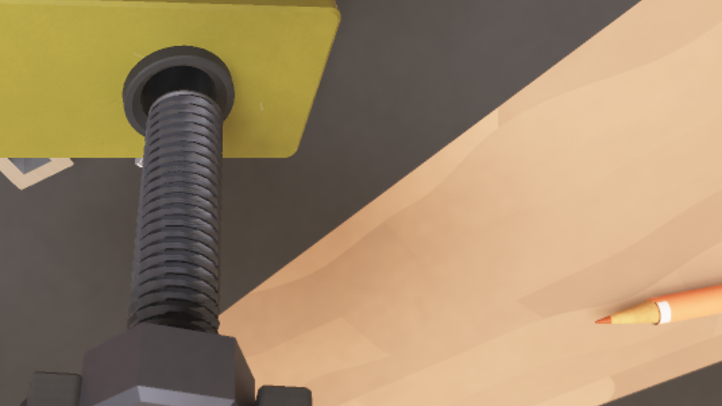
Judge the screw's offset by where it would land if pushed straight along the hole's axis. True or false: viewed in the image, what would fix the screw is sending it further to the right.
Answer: False
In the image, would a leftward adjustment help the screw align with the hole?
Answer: Yes
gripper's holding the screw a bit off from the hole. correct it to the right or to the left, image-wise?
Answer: to the left
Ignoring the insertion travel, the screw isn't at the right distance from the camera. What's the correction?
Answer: Move it farther from the camera.
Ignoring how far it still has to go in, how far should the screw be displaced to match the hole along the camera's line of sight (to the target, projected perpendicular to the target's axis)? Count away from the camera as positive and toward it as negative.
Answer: +3.5 mm
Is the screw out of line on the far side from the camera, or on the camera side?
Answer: On the camera side, 3.5 mm.
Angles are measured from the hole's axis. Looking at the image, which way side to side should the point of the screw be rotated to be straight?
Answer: Left
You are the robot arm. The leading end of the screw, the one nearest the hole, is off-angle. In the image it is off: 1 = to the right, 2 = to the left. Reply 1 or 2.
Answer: 1
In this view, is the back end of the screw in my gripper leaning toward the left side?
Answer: Yes
